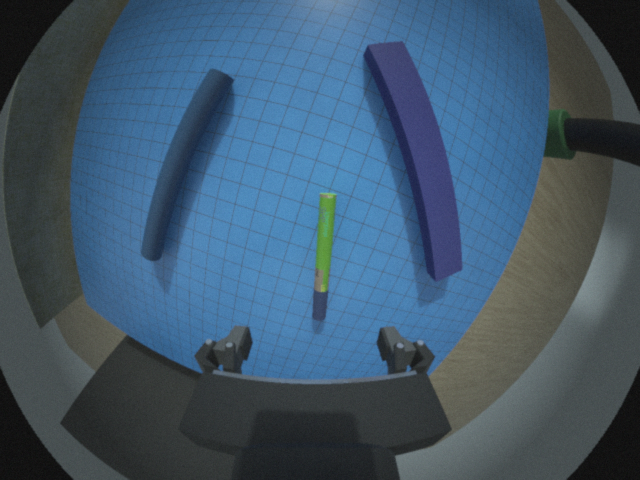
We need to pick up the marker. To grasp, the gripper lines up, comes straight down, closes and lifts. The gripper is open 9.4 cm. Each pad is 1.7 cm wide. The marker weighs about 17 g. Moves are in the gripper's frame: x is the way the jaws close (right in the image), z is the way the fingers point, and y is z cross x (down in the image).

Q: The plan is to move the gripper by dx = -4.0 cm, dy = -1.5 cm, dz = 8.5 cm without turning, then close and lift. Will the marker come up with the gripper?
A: No.
